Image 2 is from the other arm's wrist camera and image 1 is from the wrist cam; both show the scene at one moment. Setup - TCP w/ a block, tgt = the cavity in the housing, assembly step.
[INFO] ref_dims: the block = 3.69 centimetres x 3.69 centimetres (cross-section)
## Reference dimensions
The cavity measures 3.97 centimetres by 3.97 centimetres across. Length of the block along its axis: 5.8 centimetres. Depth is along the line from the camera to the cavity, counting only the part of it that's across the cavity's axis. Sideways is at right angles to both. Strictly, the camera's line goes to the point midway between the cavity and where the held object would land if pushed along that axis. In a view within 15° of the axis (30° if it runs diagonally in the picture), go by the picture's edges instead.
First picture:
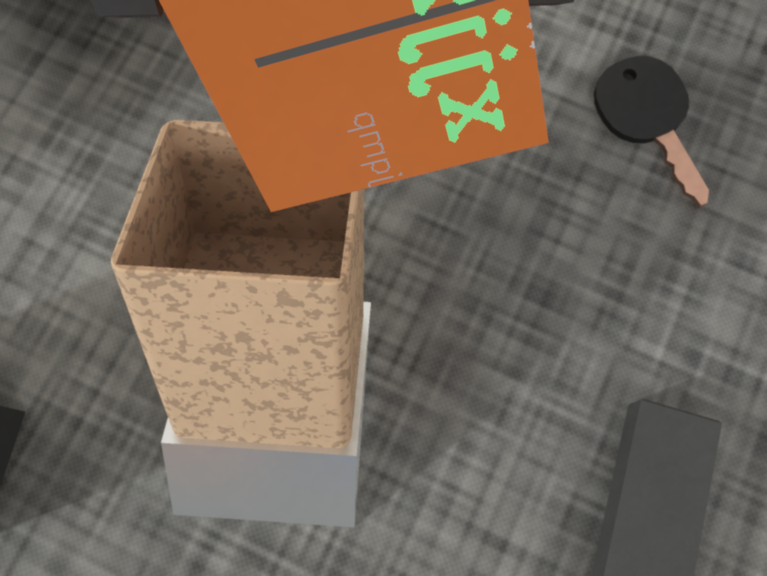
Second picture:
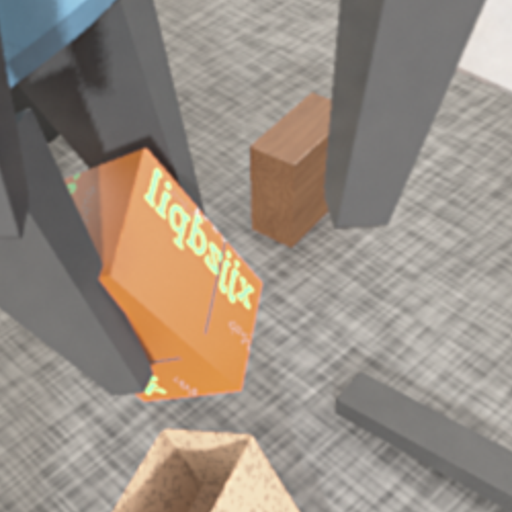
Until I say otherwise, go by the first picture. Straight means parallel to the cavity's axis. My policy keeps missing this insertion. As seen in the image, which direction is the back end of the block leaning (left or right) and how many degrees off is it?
Left, 17 degrees
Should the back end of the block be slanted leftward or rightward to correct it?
It should be slanted rightward.
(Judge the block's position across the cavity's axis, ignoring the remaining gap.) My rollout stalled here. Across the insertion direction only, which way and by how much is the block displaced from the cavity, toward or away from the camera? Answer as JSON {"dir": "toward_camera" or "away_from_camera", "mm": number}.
{"dir": "toward_camera", "mm": 19}
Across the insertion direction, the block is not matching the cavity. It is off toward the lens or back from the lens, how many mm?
Toward the lens, 19 mm.
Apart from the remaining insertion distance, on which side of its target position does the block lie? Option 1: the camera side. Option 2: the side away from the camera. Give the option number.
1
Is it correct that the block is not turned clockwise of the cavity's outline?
Yes
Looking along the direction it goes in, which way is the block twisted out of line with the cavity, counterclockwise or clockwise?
It's twisted 7° counterclockwise out of line.
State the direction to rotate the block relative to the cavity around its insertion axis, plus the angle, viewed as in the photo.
clockwise, 7°
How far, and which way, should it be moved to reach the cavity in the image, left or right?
25 mm left
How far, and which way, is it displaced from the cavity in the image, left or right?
25 mm right
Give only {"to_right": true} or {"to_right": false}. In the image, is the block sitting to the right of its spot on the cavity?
{"to_right": true}
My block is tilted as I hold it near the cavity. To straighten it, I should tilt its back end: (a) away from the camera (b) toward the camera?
b
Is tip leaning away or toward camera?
toward
